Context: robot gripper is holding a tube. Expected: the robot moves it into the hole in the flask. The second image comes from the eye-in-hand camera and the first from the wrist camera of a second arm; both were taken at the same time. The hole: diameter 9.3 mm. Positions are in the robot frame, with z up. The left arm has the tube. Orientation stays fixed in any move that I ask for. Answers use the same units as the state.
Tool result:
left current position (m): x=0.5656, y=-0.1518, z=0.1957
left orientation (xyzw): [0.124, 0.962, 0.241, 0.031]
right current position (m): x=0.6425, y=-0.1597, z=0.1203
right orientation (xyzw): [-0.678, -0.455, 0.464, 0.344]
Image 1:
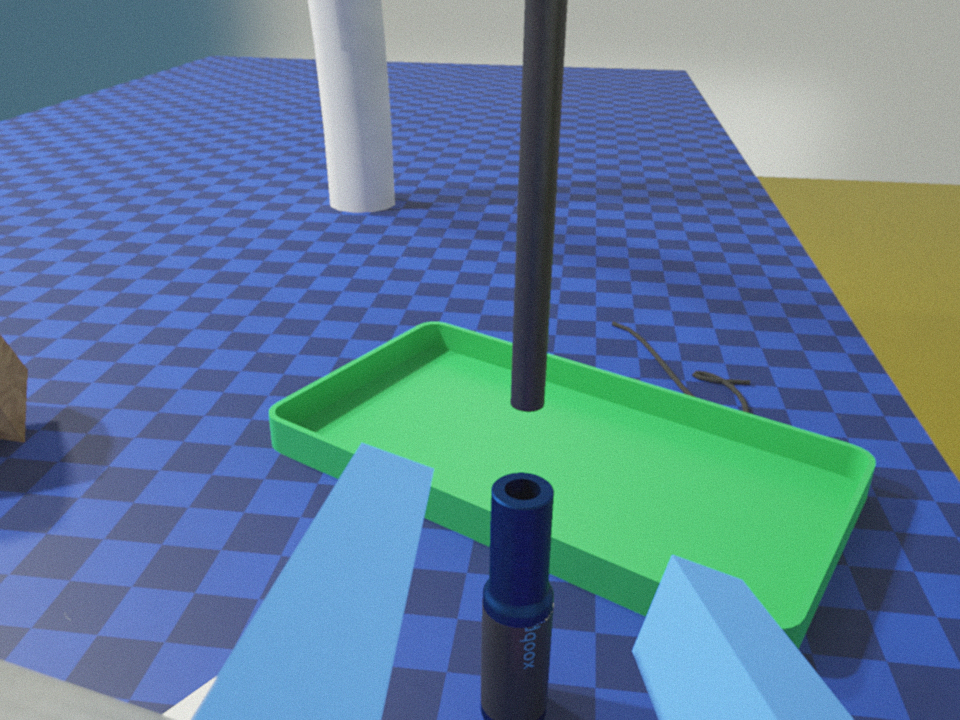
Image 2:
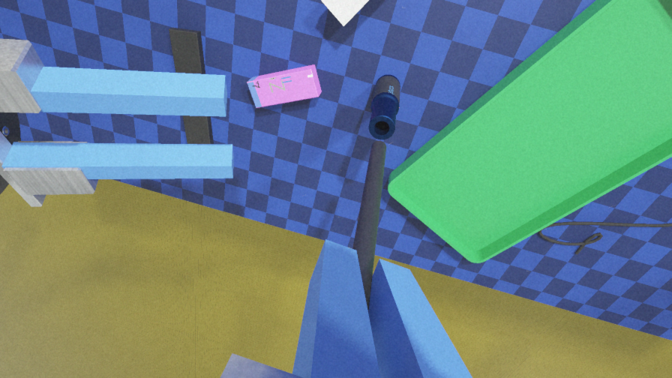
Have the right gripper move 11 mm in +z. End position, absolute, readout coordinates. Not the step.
x=0.6425, y=-0.1597, z=0.1313
